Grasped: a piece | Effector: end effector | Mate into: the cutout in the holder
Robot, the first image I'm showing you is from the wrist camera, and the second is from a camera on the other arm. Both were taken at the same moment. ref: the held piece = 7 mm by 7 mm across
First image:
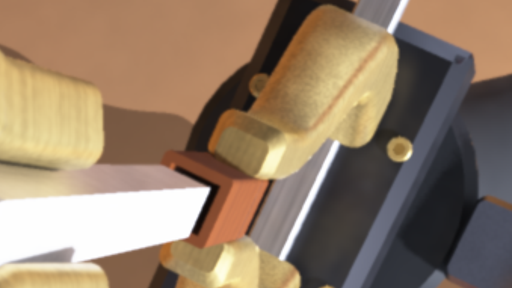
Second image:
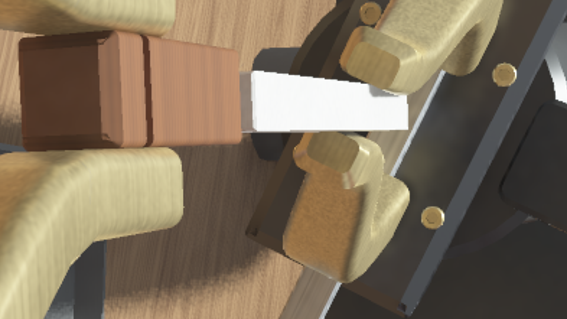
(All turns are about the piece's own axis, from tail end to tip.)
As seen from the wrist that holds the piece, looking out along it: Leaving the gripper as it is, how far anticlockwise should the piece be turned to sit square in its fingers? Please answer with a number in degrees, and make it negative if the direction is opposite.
28
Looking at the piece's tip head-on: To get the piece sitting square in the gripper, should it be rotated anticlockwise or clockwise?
Clockwise
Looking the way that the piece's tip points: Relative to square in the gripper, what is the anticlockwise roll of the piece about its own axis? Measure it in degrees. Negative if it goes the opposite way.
-28
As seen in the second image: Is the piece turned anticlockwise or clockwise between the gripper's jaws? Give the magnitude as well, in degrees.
28 degrees anticlockwise
